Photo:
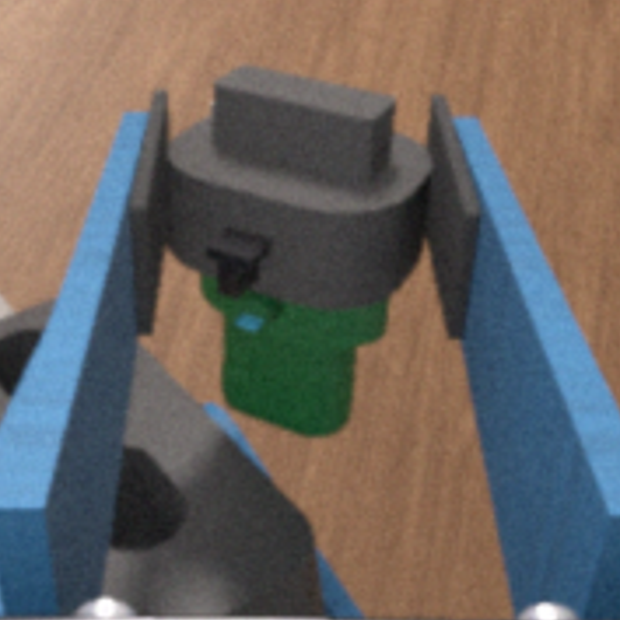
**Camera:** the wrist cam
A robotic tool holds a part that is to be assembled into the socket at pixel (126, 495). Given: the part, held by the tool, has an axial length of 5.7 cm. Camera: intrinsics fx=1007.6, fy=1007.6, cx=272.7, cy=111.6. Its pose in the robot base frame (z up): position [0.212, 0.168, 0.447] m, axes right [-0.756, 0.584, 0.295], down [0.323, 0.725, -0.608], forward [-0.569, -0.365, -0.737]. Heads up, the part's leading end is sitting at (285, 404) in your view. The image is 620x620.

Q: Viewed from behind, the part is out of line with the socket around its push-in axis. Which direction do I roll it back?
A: Clockwise

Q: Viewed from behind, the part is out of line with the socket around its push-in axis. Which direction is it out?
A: Counterclockwise

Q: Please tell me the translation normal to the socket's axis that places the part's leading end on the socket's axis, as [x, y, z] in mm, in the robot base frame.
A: [28.9, -4.7, -3.5]

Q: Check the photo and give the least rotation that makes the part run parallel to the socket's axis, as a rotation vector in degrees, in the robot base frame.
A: [6, 5, 4]

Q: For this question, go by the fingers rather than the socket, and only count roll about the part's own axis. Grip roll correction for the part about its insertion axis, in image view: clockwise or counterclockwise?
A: counterclockwise

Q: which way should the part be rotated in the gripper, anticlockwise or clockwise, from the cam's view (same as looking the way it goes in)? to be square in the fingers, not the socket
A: anticlockwise

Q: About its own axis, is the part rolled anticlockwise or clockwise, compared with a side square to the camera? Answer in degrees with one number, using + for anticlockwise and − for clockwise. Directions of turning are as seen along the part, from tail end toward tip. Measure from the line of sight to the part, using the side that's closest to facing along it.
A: -24

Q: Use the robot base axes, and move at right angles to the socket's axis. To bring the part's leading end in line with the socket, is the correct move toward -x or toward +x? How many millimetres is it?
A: +x, 28.9 mm

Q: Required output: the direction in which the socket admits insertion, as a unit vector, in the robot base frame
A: [0.00, 0.59, -0.80]

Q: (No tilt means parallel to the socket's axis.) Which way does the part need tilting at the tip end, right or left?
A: Right

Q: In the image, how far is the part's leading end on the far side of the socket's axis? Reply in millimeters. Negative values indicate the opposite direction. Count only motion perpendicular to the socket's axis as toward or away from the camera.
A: 9.7

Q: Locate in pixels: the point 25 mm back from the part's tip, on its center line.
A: (292, 276)

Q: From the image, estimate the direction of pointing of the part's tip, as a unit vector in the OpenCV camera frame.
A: [-0.05, 0.92, 0.38]

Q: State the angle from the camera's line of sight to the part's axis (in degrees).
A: 52°

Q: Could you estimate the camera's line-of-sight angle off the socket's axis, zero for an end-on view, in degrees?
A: 49°

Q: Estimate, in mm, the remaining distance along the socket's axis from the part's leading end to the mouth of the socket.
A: 3.4 mm

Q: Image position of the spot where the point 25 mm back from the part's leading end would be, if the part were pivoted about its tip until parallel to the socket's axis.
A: (268, 277)

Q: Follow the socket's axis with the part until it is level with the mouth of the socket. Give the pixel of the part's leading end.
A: (287, 420)
